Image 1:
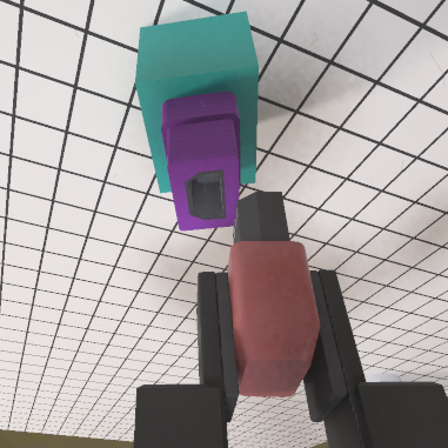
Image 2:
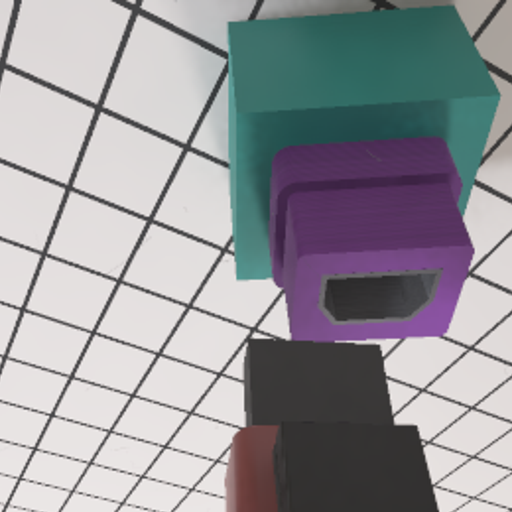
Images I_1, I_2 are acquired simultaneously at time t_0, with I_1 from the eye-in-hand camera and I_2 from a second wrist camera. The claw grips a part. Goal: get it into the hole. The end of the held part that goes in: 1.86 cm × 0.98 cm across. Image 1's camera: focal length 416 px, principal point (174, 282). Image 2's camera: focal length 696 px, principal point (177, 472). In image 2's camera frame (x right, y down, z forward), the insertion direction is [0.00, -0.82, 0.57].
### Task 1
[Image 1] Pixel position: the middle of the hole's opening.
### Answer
(206, 197)
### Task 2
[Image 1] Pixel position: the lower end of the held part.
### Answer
(254, 219)
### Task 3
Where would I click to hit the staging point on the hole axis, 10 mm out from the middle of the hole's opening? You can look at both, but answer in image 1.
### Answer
(207, 220)
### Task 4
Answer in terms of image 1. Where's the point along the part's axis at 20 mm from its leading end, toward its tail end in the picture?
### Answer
(261, 286)
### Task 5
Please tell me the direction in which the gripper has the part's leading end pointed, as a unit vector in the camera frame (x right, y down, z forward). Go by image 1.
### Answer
[0.04, -0.81, 0.59]
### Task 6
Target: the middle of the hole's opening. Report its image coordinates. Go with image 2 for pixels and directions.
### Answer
(376, 298)
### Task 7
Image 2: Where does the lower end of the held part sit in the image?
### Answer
(307, 363)
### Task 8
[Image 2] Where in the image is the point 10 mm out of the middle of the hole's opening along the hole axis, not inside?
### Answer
(386, 337)
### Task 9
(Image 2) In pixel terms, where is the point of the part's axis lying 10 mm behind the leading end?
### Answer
(312, 418)
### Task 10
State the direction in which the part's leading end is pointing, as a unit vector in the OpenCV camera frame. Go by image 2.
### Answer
[0.02, -0.84, 0.54]
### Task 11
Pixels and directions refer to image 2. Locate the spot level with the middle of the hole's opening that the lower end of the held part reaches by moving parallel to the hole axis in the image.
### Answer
(290, 247)
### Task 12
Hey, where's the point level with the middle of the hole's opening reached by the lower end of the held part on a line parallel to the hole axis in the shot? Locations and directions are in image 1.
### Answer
(244, 150)
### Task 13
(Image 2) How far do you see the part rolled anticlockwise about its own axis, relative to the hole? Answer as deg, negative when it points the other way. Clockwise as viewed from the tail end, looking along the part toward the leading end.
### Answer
-7
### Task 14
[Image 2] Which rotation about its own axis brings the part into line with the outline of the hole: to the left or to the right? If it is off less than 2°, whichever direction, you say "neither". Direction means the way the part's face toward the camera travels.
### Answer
Left
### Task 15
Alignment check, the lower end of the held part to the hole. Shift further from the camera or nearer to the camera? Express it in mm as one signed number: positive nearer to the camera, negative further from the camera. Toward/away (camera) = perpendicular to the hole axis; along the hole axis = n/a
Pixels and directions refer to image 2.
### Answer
-15.9
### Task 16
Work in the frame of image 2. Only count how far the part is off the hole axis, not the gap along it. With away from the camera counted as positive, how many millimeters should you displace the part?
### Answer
15.9 mm
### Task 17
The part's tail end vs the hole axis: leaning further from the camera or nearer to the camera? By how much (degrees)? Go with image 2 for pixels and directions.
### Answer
Further, 1°
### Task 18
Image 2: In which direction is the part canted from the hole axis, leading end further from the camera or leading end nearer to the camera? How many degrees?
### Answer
Nearer, 1°
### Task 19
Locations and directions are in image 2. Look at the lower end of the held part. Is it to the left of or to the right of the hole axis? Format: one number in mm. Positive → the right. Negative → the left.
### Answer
-12.5
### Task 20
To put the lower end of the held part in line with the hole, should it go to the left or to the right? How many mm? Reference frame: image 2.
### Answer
Right, 12.5 mm
